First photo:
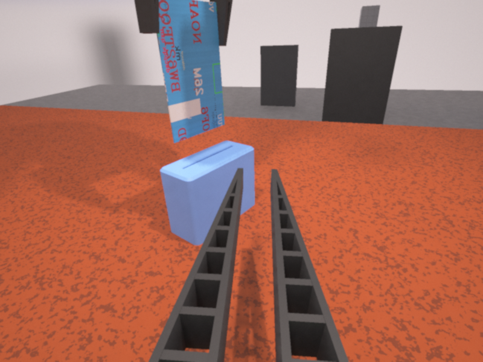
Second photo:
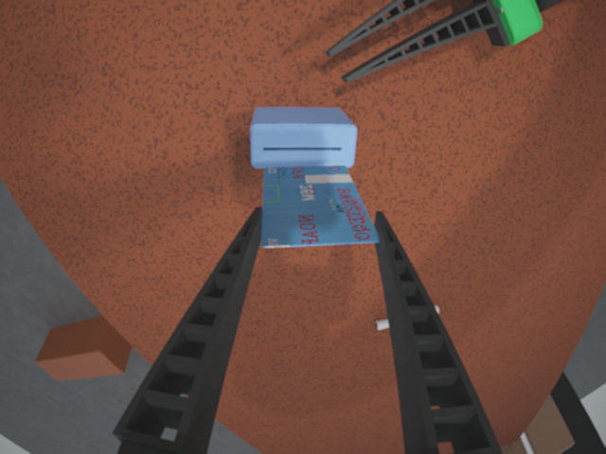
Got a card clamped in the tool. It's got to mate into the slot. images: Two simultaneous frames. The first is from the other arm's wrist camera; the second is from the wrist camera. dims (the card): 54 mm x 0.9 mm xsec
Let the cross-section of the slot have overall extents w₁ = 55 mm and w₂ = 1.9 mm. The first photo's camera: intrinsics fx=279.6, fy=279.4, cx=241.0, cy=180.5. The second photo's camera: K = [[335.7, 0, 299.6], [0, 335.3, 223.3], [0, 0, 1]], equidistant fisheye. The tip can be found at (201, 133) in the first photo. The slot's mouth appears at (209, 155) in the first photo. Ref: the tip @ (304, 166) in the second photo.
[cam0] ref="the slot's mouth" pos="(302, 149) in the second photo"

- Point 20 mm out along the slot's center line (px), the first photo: (207, 130)
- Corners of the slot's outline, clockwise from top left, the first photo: (182, 167), (231, 145), (233, 145), (184, 168)
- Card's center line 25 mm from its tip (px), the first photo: (197, 99)
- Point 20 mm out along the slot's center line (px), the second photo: (305, 159)
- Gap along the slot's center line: 17.2 mm
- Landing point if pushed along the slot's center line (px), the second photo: (302, 157)
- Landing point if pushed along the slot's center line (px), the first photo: (203, 154)
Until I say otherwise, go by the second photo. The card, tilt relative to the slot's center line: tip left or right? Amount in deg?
1° right
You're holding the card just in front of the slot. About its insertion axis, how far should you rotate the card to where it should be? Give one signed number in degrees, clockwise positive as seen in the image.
+2°
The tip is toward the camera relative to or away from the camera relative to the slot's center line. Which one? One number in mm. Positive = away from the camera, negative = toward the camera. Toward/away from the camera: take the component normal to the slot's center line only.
+6.3
